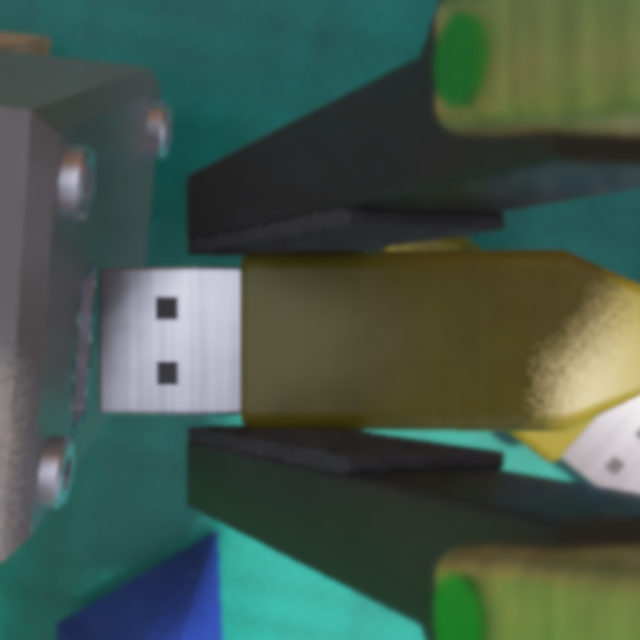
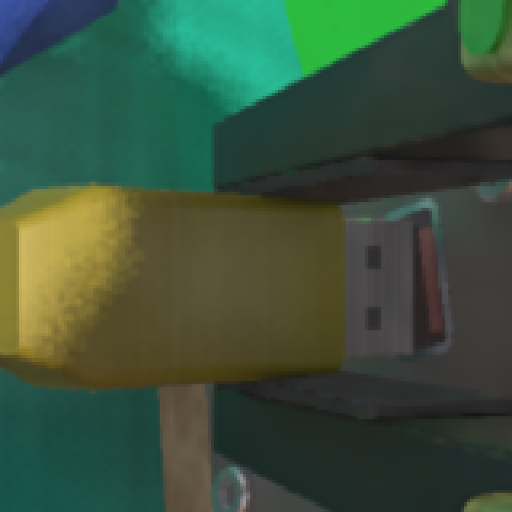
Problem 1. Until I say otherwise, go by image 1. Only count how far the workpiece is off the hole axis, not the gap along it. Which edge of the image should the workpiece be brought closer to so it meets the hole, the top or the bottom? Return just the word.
bottom
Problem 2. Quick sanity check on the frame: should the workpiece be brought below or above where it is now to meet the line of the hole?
Below
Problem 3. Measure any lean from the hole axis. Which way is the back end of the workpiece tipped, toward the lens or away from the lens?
Toward the lens
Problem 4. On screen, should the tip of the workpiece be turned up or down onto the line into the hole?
up
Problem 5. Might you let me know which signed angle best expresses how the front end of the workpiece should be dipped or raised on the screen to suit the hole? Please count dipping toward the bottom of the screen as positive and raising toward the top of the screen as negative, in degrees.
-7°
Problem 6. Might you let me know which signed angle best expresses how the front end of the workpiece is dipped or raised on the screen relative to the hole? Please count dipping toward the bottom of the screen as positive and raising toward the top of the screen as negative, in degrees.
+7°
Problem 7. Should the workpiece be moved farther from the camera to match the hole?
No
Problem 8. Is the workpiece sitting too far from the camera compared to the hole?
Yes
